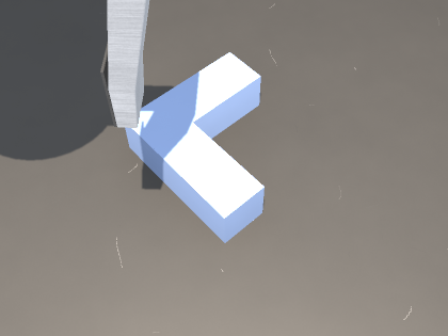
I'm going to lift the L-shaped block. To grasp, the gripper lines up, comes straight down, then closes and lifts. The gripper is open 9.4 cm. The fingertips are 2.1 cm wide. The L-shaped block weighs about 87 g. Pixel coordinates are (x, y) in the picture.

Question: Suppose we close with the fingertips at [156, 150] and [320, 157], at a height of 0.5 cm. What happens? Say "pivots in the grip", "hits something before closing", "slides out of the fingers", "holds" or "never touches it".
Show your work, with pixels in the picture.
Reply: Way in: a finger hits the L-shaped block at [148, 143].
Answer: hits something before closing
